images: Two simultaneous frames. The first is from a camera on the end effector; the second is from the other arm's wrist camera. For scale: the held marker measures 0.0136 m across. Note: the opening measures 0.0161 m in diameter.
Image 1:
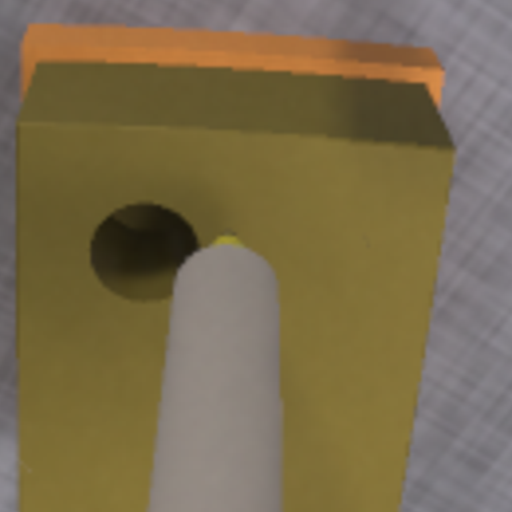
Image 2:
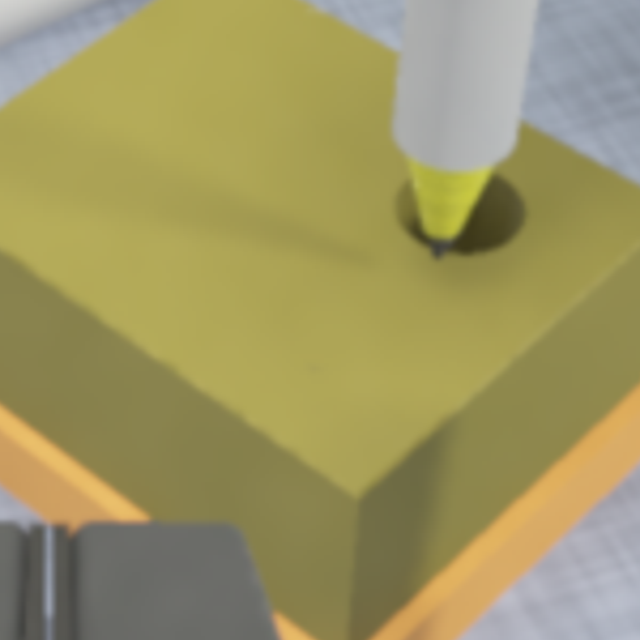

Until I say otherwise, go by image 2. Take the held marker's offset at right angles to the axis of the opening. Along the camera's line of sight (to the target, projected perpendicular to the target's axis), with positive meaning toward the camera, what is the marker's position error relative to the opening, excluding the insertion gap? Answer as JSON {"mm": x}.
{"mm": 12.8}

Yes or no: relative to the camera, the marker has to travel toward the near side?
No

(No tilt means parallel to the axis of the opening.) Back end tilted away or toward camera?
away

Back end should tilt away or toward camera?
toward

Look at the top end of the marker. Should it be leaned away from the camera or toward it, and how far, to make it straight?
Toward the camera, 2 degrees

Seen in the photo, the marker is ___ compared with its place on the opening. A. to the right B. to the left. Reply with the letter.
B

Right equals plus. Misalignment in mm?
-2.0 mm

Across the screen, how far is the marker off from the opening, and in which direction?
2.0 mm to the left
